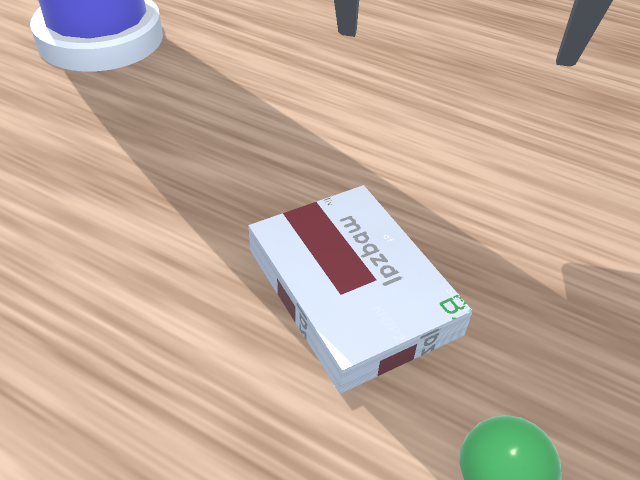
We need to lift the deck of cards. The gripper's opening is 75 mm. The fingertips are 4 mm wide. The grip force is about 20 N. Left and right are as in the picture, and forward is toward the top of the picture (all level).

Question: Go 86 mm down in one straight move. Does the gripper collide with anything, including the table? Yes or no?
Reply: No
